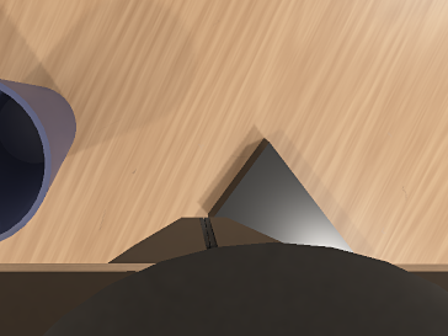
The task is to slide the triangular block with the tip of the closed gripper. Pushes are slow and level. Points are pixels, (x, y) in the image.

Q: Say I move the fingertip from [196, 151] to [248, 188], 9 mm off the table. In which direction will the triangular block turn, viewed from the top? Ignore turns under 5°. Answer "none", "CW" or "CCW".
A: none
